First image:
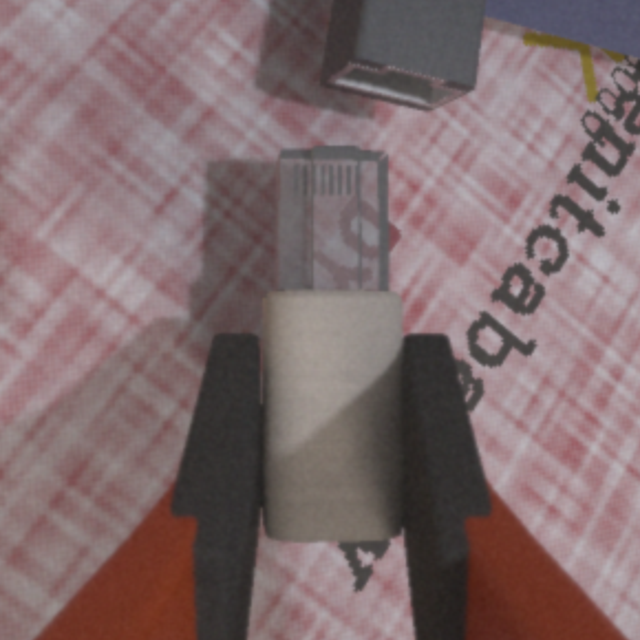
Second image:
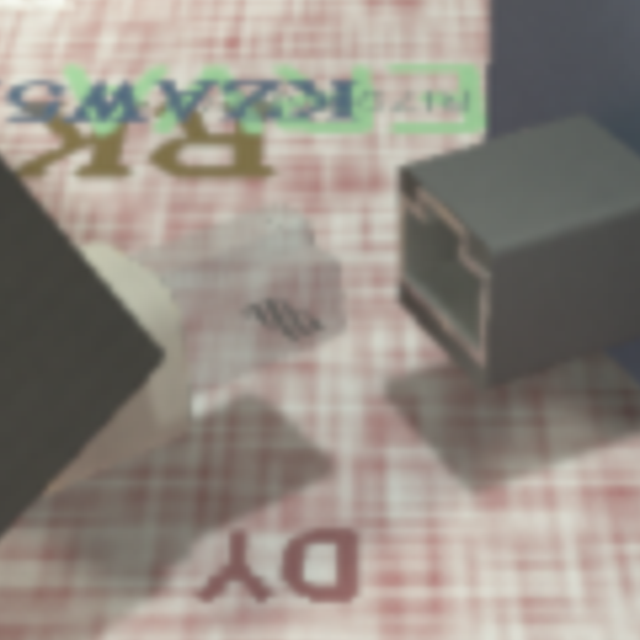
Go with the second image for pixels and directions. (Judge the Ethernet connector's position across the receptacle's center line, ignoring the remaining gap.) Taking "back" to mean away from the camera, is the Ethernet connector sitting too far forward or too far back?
too far back
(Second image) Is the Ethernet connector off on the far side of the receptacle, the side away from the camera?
Yes
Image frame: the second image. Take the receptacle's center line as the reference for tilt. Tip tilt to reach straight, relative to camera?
8° toward the camera.
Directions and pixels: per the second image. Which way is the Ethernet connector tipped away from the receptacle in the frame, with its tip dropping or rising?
rising
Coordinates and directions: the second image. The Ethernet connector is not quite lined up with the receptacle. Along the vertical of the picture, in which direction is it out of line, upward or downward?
Upward
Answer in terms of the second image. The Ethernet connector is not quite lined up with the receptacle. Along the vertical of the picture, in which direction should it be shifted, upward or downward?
Downward
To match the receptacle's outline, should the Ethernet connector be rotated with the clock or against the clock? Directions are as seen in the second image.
with
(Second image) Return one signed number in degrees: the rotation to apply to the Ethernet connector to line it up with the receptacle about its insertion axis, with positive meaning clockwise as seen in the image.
11
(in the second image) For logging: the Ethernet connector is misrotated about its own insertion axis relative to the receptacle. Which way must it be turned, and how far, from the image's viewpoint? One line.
clockwise 11 degrees
